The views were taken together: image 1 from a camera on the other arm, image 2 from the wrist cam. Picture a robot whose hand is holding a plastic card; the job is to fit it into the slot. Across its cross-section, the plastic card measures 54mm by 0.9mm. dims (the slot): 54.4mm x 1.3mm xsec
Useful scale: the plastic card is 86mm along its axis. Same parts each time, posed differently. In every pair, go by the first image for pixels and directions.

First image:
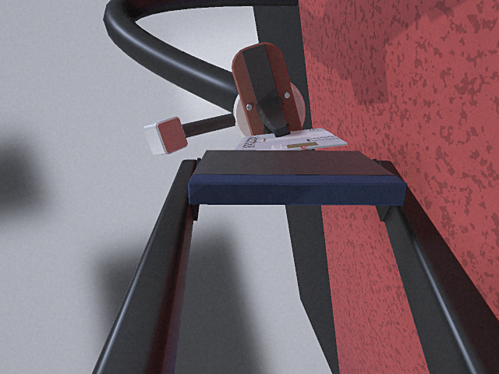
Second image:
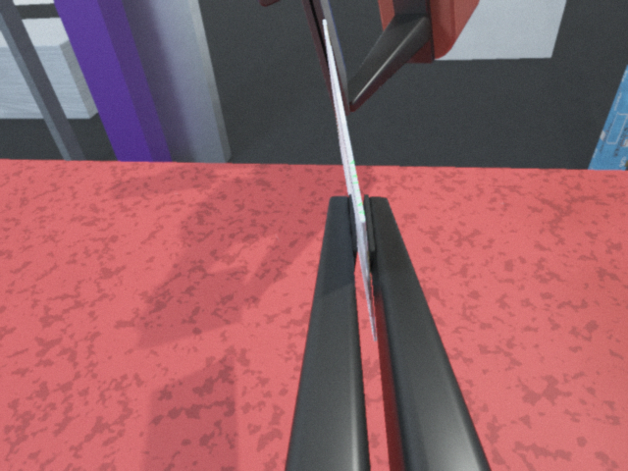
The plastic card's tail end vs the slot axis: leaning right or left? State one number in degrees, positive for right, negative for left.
4

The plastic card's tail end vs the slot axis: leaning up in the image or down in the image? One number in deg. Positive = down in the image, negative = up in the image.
3

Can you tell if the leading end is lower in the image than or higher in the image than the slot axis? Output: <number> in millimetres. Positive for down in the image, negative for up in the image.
1.8

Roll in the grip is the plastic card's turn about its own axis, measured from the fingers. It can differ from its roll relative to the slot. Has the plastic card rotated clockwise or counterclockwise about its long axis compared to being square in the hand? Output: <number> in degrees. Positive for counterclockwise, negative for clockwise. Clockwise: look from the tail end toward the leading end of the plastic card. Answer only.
10

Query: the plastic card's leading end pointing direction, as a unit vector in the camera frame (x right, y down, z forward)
[-0.07, 0.24, -0.97]

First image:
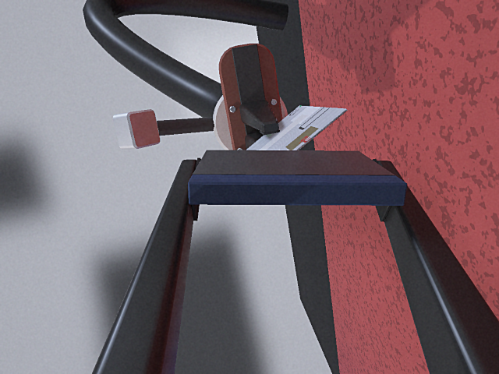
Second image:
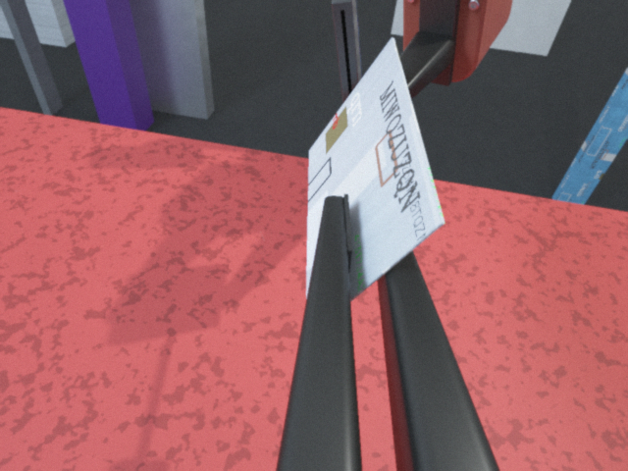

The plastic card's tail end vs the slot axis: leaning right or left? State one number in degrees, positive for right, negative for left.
-4

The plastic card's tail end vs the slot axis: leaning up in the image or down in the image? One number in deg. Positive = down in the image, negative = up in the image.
4

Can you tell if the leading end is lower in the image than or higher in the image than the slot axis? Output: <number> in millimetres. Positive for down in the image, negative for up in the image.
-1.3

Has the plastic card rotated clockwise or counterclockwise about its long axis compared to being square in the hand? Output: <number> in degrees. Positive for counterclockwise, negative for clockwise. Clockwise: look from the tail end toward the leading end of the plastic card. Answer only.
-30

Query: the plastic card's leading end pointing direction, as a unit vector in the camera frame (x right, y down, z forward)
[0.08, 0.24, -0.97]
